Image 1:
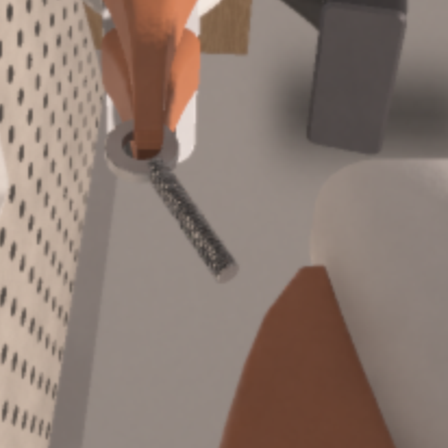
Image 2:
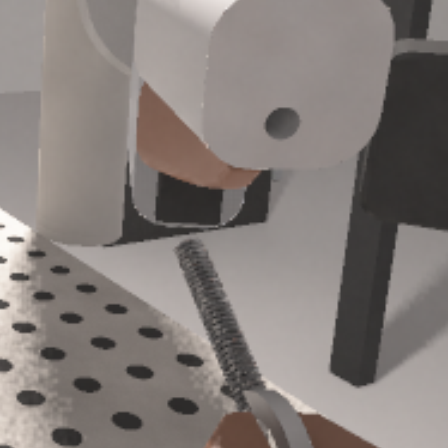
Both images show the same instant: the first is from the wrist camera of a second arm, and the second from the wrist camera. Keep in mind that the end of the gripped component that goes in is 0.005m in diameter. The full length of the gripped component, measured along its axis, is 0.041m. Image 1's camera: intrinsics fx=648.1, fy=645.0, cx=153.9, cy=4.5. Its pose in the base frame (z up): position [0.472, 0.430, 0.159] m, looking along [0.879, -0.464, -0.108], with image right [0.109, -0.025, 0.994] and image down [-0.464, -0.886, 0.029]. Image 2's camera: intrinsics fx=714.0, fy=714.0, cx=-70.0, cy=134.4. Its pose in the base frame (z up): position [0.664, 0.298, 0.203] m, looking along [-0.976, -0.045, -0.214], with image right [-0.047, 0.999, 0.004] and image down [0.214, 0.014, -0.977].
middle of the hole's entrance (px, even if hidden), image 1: (358, 227)
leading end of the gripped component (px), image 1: (228, 274)
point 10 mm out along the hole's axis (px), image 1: (342, 184)
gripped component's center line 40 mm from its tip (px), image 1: (126, 126)
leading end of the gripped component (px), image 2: (188, 246)
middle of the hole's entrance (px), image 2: (282, 123)
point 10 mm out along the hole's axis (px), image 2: (312, 145)
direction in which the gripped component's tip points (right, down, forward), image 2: [-0.10, -0.73, 0.67]
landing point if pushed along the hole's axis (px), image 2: (186, 242)
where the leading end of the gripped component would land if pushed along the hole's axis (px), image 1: (229, 280)

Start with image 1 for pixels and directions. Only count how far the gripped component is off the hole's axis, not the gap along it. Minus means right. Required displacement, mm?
-23 mm

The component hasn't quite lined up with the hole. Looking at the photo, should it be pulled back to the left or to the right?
It should be pulled back to the right.

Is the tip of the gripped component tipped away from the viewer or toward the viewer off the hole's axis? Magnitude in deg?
away, 16 degrees

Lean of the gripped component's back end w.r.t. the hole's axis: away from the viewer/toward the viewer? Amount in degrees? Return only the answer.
toward, 16 degrees

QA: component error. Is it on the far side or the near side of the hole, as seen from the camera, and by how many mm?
Far side, 7 mm

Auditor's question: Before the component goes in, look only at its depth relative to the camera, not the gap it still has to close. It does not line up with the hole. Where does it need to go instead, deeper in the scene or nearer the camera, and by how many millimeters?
Nearer the camera, 7 mm

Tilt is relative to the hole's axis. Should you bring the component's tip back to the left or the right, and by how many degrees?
The left, 26°

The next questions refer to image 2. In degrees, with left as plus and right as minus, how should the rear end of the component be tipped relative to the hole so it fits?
+8°
